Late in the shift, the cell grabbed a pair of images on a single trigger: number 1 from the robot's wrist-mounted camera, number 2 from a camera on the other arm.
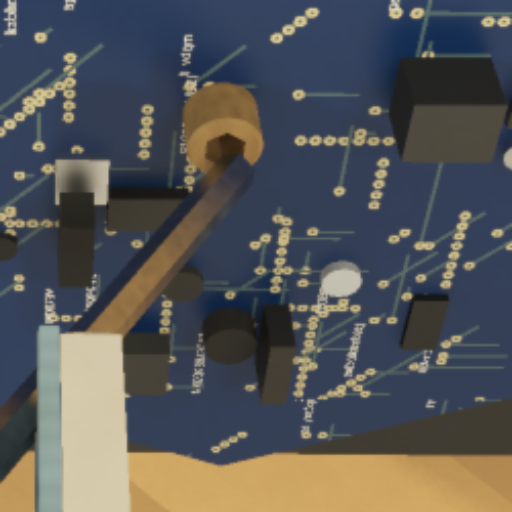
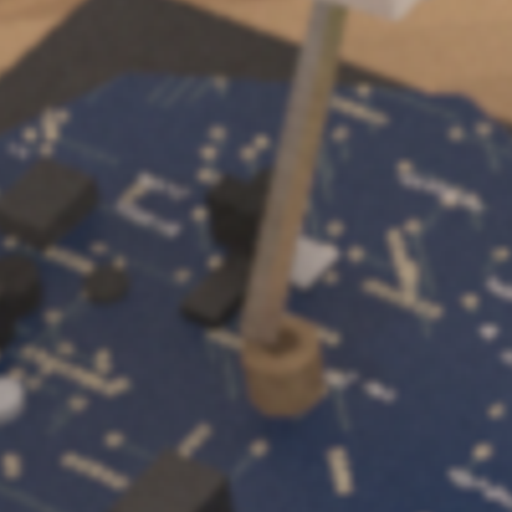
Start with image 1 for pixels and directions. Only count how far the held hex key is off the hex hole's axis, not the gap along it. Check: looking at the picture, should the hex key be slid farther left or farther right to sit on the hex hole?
Farther left
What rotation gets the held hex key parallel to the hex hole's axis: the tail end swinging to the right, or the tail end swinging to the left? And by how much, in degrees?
33° right
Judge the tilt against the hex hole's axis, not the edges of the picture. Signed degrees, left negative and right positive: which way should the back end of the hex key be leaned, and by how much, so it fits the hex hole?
+33°
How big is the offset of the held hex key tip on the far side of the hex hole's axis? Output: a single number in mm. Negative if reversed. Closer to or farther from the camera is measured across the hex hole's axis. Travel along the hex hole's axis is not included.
1.7
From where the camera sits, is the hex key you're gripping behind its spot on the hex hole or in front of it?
Behind
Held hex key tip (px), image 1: [239, 167]
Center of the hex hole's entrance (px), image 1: [225, 149]
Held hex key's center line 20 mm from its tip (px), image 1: [137, 286]
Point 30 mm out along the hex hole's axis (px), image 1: [256, 374]
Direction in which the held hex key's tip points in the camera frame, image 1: [0.57, -0.59, 0.57]
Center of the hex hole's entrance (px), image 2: [279, 341]
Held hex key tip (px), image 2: [257, 337]
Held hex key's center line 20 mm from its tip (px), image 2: [301, 138]
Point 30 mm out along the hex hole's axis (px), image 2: [241, 103]
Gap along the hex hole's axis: 1.0 mm
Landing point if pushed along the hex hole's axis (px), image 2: [259, 345]
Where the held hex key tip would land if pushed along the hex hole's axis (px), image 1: [238, 160]
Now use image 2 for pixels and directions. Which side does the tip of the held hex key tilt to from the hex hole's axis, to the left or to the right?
Left
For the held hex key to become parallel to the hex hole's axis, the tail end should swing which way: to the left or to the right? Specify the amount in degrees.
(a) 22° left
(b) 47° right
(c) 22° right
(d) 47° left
a
